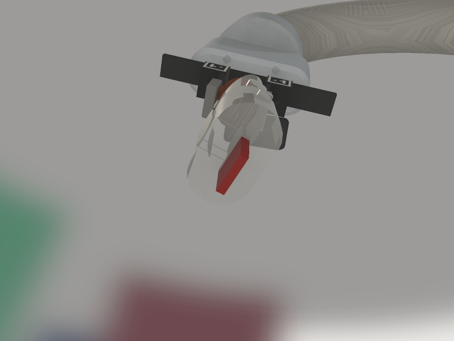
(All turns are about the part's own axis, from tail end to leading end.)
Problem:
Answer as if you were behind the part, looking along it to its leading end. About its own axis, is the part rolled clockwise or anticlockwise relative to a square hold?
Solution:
Anticlockwise
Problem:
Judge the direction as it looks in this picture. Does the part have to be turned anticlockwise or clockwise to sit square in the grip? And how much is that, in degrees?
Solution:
Anticlockwise, 19 deg
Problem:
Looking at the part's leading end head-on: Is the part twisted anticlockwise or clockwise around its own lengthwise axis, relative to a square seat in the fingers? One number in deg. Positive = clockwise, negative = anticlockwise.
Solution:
19
